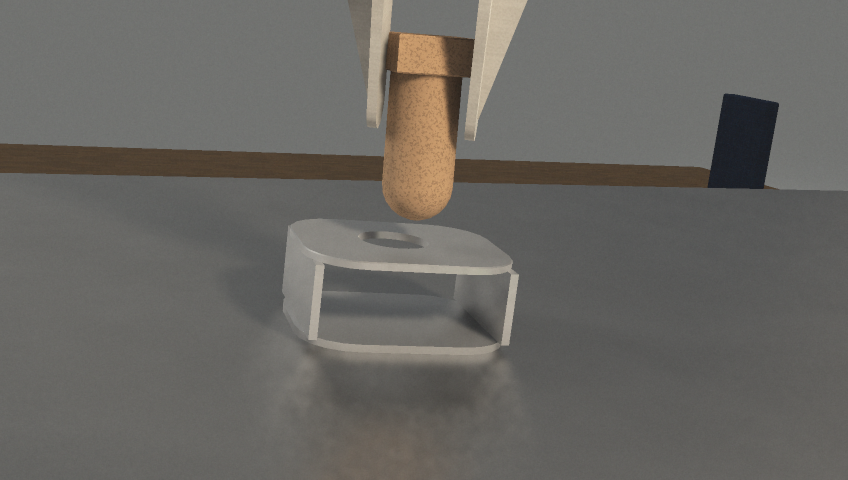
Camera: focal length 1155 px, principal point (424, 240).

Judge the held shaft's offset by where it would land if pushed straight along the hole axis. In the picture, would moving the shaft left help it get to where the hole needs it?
Yes

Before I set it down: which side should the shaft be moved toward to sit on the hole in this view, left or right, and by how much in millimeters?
Left, 6.8 millimeters

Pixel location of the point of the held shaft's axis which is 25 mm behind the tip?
(420, 151)

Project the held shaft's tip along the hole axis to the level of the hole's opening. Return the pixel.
(411, 242)

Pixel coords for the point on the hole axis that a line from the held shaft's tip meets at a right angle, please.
(396, 216)

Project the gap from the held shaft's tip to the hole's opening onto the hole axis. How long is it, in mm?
8.8 mm

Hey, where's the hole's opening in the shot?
(393, 239)

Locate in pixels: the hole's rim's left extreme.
(358, 235)

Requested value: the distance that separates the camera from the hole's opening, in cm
42.6 cm

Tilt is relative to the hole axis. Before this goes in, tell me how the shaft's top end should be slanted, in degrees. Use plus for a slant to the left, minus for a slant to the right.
-2°

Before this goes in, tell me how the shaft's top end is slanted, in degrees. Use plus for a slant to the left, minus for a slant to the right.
+2°

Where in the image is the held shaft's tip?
(414, 219)

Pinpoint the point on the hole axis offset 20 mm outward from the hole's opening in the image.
(399, 186)
